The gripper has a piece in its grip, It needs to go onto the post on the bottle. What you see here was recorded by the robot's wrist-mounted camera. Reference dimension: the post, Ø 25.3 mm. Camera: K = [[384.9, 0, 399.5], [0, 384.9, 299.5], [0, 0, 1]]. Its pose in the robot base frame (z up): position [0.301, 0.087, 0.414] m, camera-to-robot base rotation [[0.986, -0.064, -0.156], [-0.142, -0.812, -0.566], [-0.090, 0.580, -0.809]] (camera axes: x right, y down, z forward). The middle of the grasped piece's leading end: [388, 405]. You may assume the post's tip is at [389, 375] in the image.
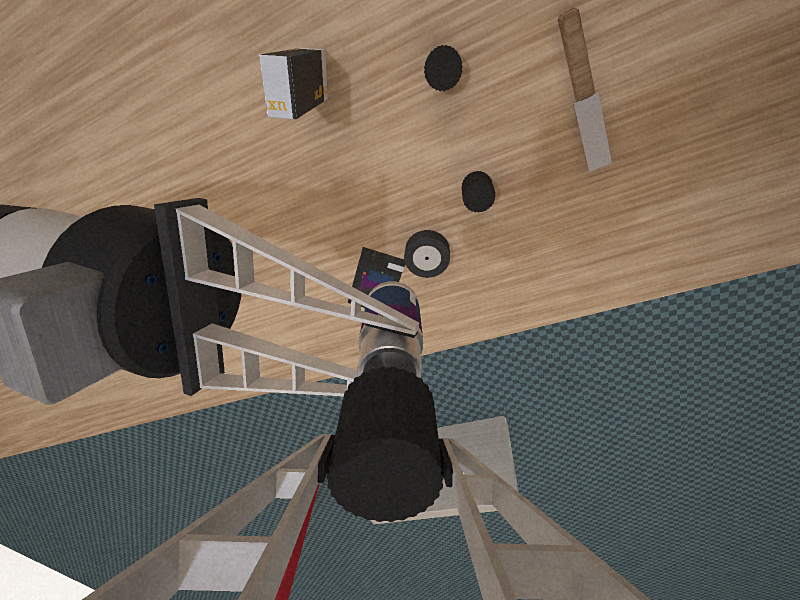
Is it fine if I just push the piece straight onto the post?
Yes. It's lined up and straight, so guide it straight on.
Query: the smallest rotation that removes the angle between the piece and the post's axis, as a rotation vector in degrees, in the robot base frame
[0, 0, 0]
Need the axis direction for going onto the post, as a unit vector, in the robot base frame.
[-0.12, -0.19, -0.97]
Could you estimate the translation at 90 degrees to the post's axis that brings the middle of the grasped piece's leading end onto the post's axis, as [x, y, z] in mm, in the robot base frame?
[0.0, 0.0, 0.0]
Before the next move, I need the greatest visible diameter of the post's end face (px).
63 px
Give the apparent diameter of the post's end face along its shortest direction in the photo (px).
52 px
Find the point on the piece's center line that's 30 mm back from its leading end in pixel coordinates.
[385, 477]
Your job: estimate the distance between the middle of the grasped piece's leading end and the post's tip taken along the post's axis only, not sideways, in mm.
18 mm
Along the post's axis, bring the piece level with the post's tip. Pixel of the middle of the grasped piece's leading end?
[389, 375]
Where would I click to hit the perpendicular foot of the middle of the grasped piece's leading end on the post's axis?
[388, 405]
